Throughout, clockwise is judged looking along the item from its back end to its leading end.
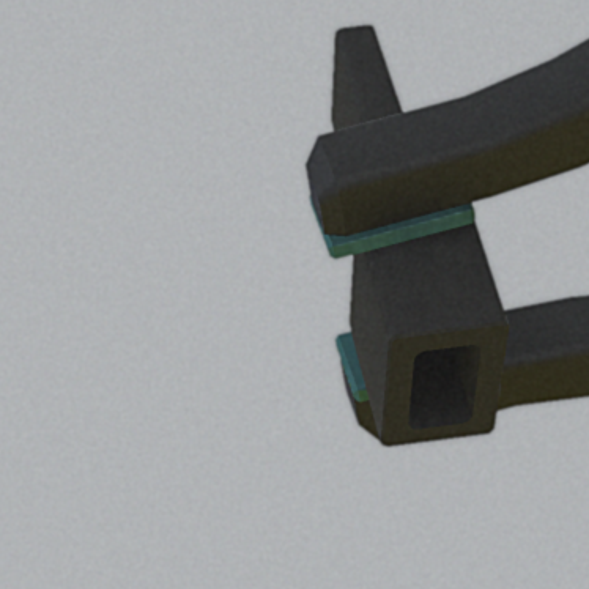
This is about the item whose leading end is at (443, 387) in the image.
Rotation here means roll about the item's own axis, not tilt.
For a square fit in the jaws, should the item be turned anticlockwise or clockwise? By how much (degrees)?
Clockwise, 8°
